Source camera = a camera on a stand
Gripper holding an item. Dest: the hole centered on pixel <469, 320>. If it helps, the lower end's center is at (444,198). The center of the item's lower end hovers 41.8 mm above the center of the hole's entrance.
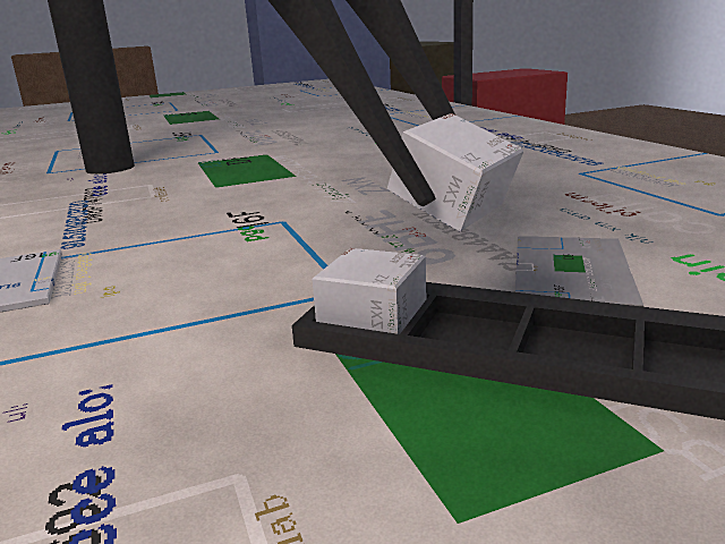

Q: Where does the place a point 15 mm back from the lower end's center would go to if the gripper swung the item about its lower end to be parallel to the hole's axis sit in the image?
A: (444,162)

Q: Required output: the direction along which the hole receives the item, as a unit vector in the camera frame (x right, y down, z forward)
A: [0.05, 0.92, 0.38]

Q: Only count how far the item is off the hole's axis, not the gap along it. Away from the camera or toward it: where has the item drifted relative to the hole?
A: Away from it

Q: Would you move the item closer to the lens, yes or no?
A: Yes

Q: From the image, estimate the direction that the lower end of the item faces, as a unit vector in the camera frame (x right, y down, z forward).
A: [-0.22, 0.78, 0.59]

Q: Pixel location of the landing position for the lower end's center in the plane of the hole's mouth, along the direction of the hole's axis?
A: (445,292)

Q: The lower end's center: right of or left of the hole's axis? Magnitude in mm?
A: Left, 9.7 mm

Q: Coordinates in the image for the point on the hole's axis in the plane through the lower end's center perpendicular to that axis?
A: (470,218)

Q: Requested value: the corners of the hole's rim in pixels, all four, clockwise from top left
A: (436,295), (526,306), (508,350), (407,335)

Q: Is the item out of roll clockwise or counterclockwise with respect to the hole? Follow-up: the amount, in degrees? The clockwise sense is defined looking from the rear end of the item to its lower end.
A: Clockwise, 14°

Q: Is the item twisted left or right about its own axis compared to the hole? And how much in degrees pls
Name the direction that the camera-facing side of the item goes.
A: Left, 14°

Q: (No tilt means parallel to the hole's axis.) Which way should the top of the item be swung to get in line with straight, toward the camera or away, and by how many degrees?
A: Away from the camera, 13°

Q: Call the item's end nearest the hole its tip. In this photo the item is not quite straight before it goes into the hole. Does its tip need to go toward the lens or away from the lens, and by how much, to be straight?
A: Toward the lens, 13°

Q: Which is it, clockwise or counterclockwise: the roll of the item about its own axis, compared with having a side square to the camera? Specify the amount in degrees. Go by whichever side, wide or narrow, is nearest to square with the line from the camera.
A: Clockwise, 23°
